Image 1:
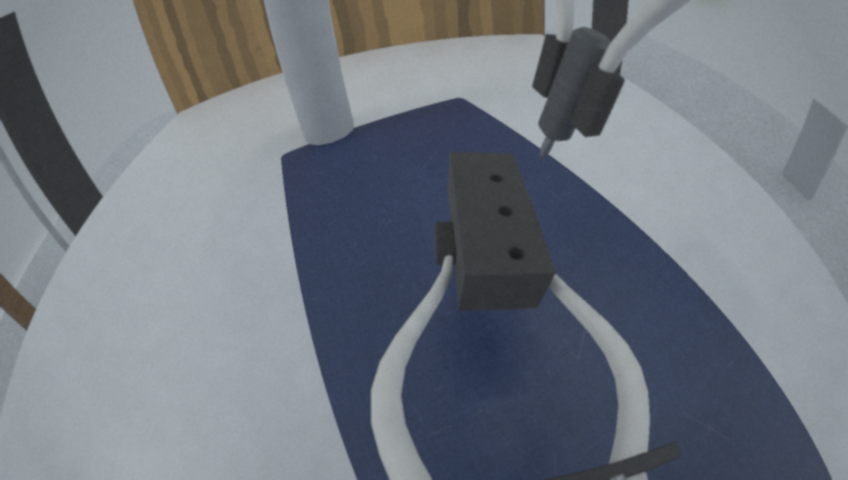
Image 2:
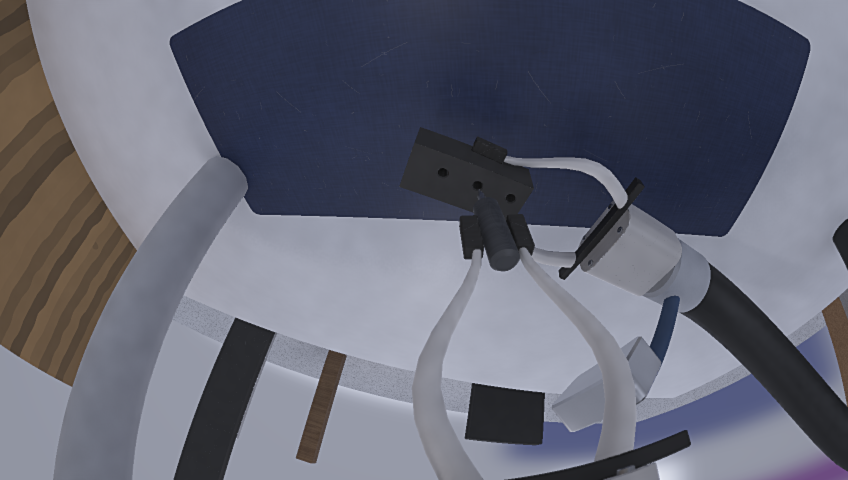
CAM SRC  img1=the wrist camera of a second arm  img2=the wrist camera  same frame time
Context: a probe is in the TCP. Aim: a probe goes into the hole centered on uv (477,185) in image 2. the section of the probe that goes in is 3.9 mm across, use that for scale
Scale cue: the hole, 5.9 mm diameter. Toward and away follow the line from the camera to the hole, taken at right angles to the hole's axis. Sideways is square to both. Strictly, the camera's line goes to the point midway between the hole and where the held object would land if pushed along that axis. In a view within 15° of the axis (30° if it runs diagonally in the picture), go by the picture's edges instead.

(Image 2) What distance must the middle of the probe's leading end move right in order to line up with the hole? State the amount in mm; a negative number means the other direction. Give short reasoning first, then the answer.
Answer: Tip at x=478, y=189, hole at x=477, y=185
Gap along the axis ≈ 21.4 mm
Pushed straight in, it lands at x=478, y=169
Its miss has a component of 1.1 px right
Scale that way ≈ 1.73 px/mm
Offset = 1.1 / 1.73 = 0.6 mm
Answer: -0.6
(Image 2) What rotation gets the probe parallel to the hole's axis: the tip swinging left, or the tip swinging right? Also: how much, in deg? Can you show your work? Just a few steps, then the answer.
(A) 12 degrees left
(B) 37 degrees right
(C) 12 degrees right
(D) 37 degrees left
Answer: Tip at x=478, y=189
50 mm back along its center line: x=504, y=259
If it were straight, that would be at x=478, y=260
The difference has a component of 26.0 px right
At about 2.51 px/mm, that's 26.0 / 2.51 = 10.4 mm
Its tail end leans asin(10.4 / 50) = 12° that way, so its tip points left
Answer: C
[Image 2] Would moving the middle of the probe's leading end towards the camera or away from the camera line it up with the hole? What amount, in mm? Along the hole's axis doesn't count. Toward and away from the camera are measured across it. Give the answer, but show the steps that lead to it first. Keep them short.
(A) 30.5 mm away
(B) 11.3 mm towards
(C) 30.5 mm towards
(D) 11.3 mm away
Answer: Image 2: tip at x=478, y=189, hole at x=477, y=185
Image 1: tip at x=540, y=160, hole at x=505, y=210
Let g be the gap along the axis, d the offset away from image 2's camera, and s the offset to the right in image 2
s ≈ 0.7 mm
In image 2 it looks 2.0 mm out along the axis: 0.54 g + 0.84 d = 2.0
In image 1 it looks 21.2 mm out along the axis: 0.77 g - 0.45 d - 0.46 s = 21.2
Solving: g = 21.3 mm, d = -11.3 mm
Answer: D
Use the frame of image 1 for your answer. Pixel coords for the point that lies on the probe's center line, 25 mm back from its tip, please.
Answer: x=564, y=107
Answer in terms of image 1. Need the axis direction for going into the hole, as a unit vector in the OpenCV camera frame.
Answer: [0.00, 0.69, 0.73]
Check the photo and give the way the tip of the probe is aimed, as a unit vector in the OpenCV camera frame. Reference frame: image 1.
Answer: [-0.08, 0.53, 0.84]
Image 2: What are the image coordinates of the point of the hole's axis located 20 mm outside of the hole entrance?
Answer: x=477, y=206
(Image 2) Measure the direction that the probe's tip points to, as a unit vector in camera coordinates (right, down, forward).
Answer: [-0.07, -0.66, 0.75]
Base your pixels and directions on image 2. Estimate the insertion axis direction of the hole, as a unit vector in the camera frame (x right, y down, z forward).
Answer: [0.14, -0.67, 0.73]
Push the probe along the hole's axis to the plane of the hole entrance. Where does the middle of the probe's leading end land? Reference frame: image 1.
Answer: x=528, y=204
